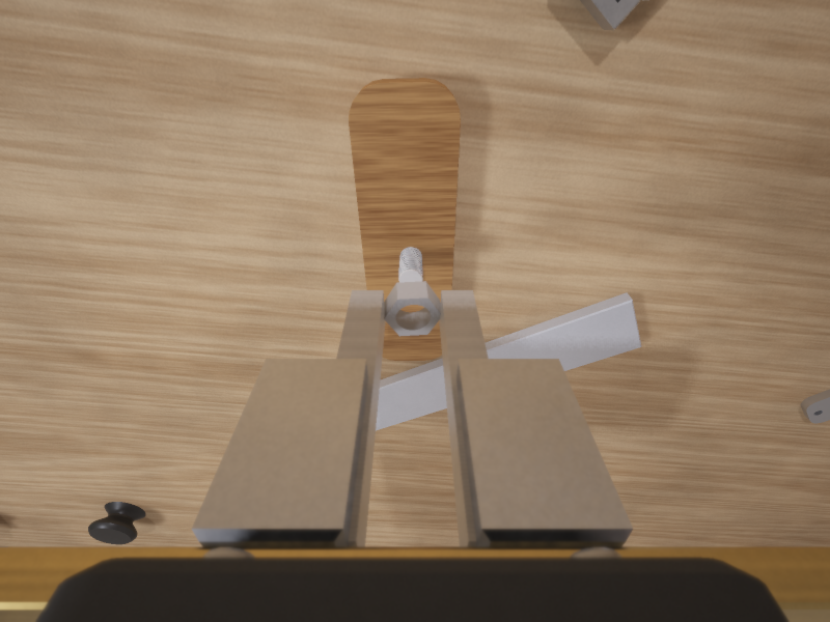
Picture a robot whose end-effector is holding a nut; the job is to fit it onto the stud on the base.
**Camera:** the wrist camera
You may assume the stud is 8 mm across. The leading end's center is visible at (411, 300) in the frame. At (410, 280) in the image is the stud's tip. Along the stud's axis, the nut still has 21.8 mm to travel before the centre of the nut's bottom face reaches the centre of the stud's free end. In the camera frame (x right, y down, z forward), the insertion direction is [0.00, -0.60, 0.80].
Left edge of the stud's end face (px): (399, 280)
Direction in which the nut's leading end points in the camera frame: [-0.06, -0.67, 0.74]
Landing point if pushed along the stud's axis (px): (411, 259)
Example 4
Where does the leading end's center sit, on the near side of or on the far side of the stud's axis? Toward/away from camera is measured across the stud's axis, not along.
Near side
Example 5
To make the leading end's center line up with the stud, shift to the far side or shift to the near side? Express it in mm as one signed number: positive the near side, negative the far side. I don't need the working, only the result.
-8
